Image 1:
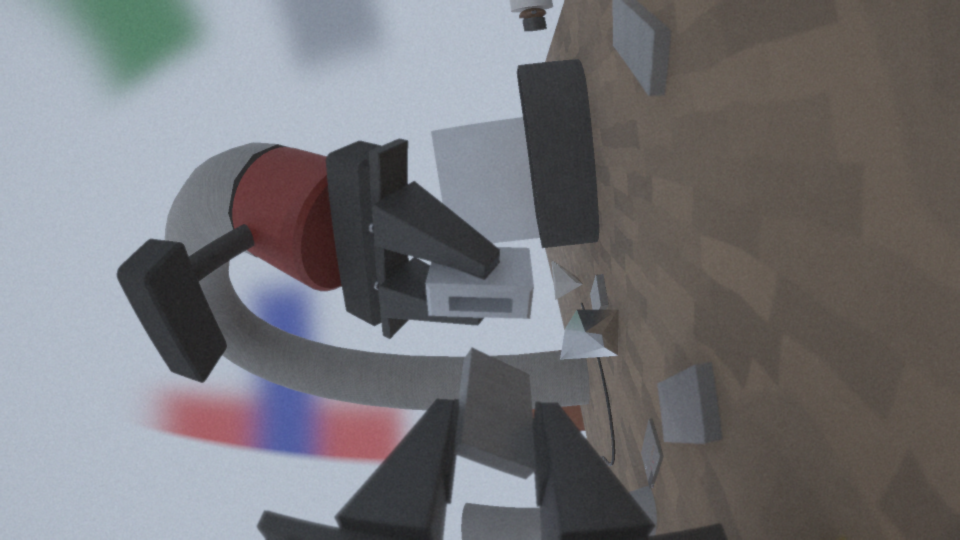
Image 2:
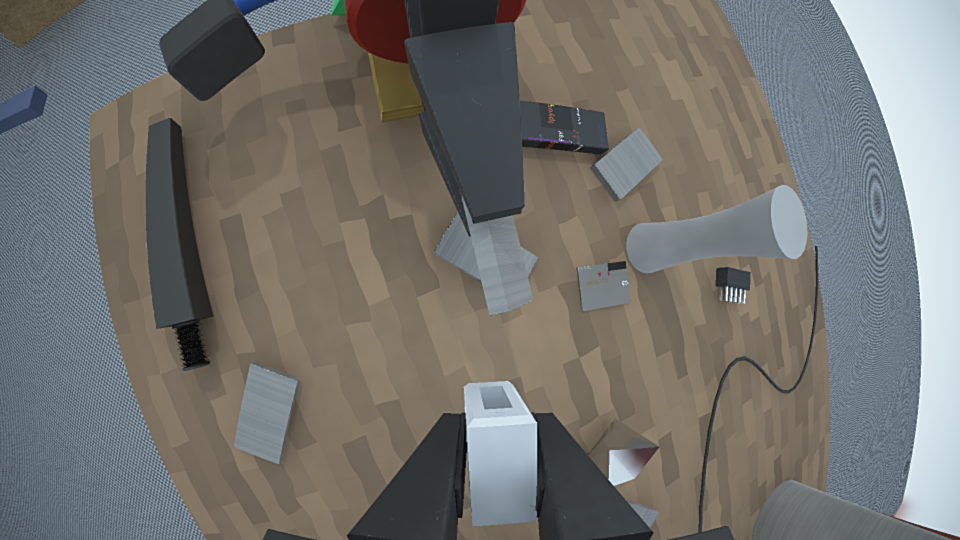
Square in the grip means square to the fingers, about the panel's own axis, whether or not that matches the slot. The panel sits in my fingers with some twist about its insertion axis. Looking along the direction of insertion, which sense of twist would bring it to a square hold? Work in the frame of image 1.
Counterclockwise
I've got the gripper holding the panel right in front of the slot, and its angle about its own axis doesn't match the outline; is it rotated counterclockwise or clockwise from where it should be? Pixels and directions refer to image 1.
It's rotated 28.4° clockwise from where it should be.
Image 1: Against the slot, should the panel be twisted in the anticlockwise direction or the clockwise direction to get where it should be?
anticlockwise
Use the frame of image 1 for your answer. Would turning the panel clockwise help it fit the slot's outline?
No.
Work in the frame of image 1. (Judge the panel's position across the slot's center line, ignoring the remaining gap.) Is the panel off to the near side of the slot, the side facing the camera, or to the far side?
far
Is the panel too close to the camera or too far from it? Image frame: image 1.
Too far
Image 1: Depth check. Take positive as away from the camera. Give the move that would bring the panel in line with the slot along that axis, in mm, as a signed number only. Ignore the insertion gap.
-8
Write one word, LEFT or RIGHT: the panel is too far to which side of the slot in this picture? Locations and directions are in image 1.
RIGHT
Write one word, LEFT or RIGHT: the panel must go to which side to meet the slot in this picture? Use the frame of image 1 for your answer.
LEFT
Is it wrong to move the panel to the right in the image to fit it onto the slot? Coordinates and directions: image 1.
Yes
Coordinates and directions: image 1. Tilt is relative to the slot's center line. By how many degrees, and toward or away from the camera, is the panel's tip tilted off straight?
11.1 degrees, away from the camera.
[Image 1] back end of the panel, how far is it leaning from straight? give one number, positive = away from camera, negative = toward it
-11.1°
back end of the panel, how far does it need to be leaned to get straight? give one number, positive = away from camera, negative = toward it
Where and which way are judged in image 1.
+11.1°
